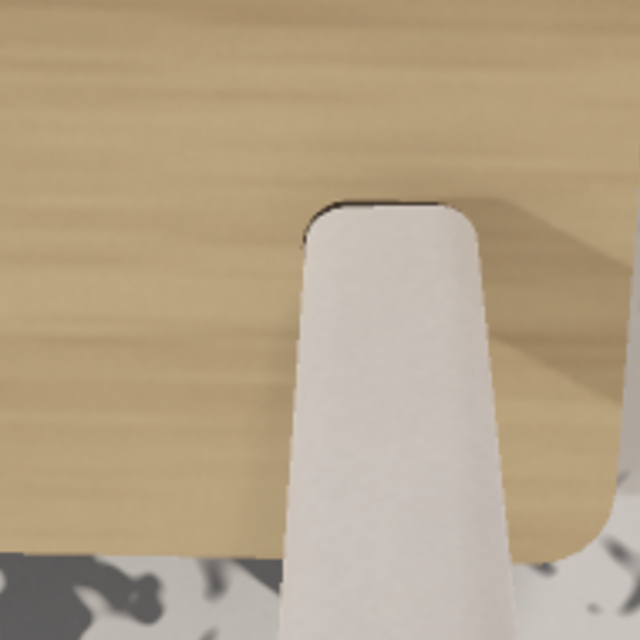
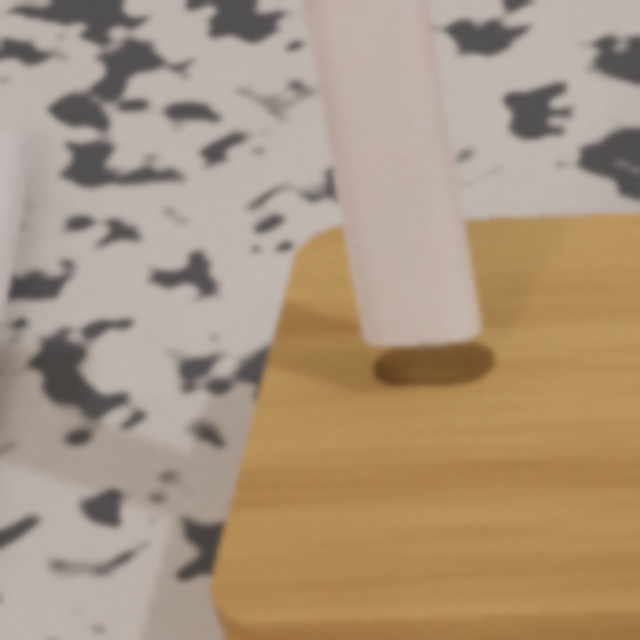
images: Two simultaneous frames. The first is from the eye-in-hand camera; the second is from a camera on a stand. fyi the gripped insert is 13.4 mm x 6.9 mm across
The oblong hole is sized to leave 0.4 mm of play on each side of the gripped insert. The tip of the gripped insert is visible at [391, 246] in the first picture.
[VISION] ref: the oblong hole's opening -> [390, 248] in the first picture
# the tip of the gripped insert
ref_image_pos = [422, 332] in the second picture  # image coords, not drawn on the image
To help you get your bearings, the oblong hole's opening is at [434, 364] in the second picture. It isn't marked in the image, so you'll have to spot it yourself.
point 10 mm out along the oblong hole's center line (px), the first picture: [390, 277]
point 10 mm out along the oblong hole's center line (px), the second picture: [417, 295]
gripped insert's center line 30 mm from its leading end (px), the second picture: [378, 76]
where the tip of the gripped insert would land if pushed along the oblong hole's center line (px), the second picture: [432, 372]
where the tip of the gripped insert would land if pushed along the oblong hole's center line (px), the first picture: [390, 231]
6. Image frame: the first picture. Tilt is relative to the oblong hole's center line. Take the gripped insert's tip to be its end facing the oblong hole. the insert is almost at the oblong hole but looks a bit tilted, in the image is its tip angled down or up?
its tip is angled up.
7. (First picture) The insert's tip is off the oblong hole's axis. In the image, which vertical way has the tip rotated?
Up
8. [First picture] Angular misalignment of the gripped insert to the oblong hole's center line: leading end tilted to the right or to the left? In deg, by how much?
0.0°
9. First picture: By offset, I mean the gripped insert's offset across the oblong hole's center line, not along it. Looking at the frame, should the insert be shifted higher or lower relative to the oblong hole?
Lower
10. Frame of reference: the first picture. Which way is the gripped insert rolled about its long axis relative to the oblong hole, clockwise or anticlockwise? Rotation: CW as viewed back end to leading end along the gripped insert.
anticlockwise
